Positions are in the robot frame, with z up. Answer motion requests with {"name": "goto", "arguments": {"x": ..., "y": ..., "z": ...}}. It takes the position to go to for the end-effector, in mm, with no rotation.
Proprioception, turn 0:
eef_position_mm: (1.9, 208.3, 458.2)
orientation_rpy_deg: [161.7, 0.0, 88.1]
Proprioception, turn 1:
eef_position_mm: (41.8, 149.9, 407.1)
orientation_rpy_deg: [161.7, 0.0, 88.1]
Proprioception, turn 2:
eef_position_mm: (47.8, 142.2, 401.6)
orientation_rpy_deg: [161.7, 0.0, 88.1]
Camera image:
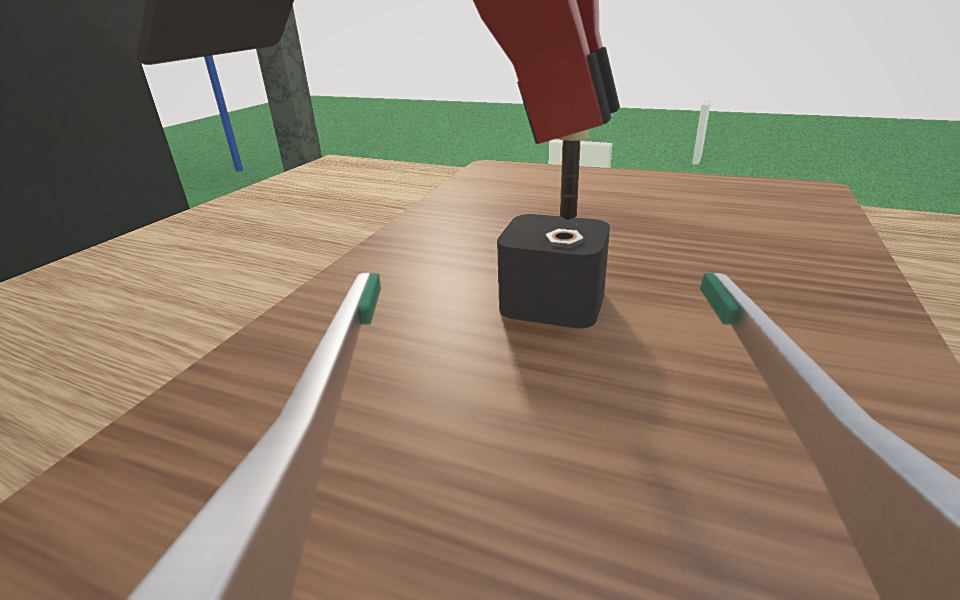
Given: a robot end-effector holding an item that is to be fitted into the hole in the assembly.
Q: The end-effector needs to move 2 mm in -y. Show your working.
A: Now at (47.8, 142.2, 401.6)
Move by (0.0, -2.0, 0.0)
x: 47.8 + 0.0 = 47.8
y: 142.2 - 2.0 = 140.2
z: 401.6 + 0.0 = 401.6
So: {"name": "goto", "arguments": {"x": 47.8, "y": 140.2, "z": 401.6}}

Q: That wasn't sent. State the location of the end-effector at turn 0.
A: (1.9, 208.3, 458.2)

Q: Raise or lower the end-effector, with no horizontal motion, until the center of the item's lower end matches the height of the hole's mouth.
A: {"name": "goto", "arguments": {"x": 47.8, "y": 142.2, "z": 393.9}}
